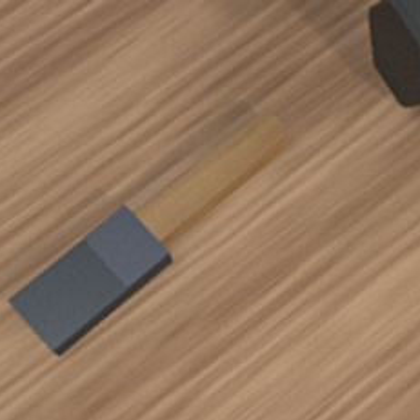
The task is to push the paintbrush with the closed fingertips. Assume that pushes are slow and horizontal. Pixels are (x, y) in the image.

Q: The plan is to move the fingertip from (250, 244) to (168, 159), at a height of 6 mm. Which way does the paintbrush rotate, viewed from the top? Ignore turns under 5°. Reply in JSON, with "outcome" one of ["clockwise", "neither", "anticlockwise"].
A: {"outcome": "anticlockwise"}
